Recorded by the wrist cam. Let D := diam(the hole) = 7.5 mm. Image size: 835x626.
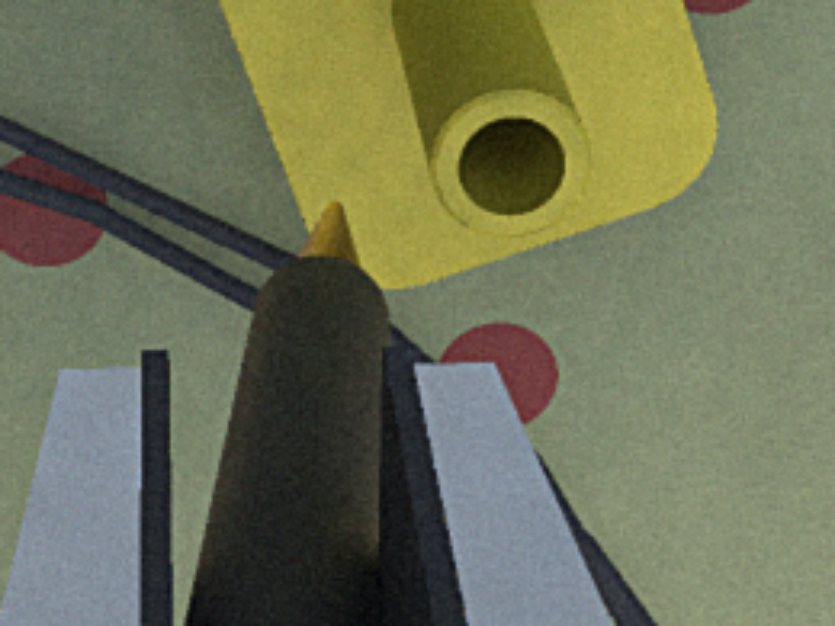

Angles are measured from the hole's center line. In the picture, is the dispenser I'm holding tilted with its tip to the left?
No
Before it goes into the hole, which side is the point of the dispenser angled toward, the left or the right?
It's angled toward the right.
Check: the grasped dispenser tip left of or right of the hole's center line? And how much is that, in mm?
Left, 12 mm
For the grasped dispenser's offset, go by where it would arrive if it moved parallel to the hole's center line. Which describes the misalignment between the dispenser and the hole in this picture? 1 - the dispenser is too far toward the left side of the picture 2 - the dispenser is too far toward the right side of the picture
1
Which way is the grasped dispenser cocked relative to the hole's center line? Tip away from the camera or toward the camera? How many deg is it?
Away, 13°
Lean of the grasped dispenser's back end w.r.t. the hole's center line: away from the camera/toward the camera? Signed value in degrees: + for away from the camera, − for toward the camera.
-13
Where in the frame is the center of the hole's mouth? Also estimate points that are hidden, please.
[511, 166]
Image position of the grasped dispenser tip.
[334, 209]
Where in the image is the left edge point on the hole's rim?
[459, 179]
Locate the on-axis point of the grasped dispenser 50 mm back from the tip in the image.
[306, 442]
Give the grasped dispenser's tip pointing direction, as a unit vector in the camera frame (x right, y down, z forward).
[0.08, -0.14, 0.99]
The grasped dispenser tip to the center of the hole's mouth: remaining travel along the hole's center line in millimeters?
5 mm
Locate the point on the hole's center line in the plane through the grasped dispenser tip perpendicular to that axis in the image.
[521, 194]
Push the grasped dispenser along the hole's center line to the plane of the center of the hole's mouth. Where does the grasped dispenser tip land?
[330, 181]
